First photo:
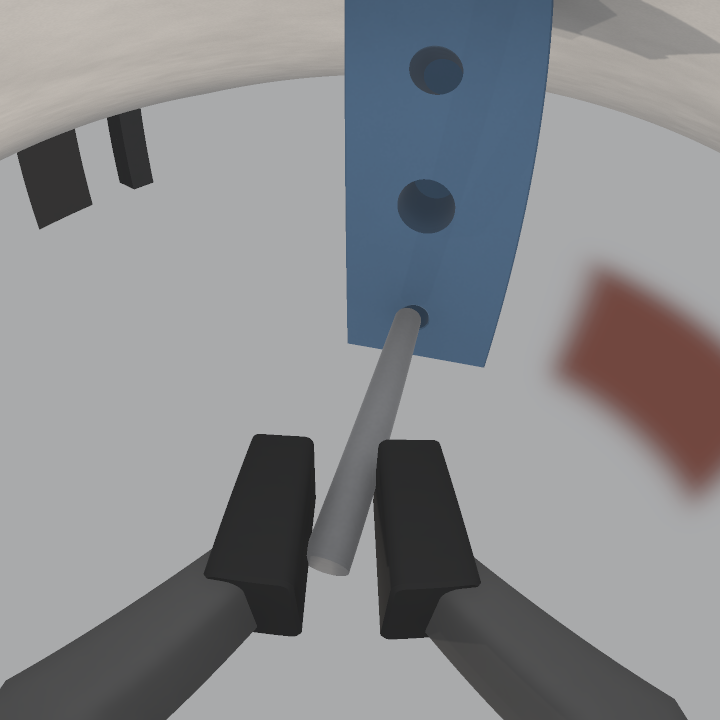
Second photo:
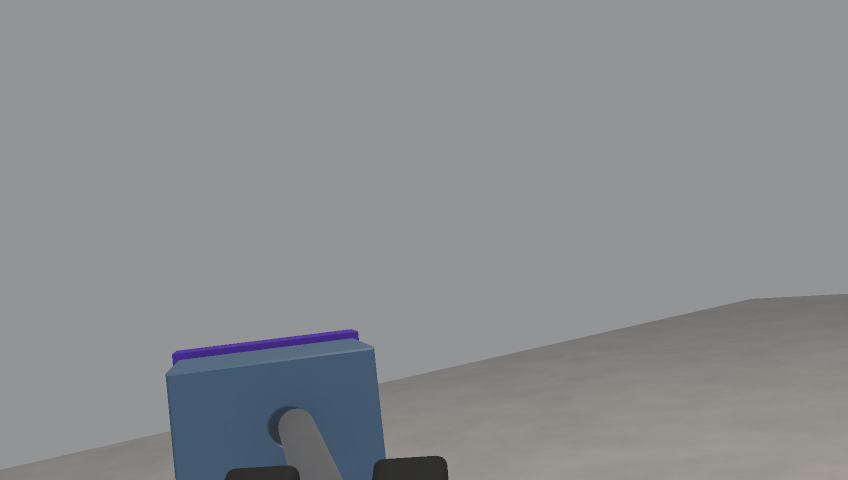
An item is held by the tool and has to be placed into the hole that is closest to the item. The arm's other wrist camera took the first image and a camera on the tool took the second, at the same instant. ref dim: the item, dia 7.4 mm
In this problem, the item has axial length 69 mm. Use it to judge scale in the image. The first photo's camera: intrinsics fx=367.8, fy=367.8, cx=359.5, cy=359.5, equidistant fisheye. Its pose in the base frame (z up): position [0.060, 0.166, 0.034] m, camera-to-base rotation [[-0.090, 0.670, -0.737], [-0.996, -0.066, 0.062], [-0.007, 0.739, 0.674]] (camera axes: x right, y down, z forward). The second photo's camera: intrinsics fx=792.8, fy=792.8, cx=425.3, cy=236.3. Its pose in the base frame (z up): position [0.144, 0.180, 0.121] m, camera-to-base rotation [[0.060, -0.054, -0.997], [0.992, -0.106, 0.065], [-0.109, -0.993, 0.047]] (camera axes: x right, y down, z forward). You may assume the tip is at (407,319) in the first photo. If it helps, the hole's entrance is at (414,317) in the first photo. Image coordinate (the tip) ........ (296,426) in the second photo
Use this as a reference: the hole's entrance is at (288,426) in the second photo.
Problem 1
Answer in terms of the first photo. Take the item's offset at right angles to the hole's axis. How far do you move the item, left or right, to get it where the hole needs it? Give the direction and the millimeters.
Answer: 1.6 mm right
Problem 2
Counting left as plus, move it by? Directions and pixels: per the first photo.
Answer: -1.6 mm
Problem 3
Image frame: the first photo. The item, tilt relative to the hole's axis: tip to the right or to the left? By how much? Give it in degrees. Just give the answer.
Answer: 1° right
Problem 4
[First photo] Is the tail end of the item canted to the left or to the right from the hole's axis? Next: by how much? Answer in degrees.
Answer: 1° left
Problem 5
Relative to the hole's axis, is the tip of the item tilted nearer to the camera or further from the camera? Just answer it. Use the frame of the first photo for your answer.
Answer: Further
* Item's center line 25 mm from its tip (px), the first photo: (389,377)
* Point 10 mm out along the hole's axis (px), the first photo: (408,339)
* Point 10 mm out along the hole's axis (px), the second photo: (290,435)
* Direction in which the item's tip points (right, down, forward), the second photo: [-0.24, 0.01, 0.97]
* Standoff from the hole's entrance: 1.3 mm
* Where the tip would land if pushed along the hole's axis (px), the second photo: (295,425)
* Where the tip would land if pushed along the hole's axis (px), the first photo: (408,316)
